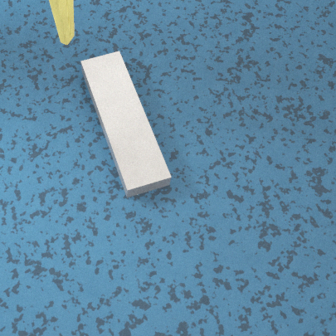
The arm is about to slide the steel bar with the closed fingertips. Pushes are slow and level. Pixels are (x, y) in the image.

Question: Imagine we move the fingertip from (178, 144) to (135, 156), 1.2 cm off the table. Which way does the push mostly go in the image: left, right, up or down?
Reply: left

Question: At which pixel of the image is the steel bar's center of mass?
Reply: (122, 120)

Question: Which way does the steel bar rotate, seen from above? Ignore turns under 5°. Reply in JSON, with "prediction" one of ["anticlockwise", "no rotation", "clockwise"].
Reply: {"prediction": "clockwise"}
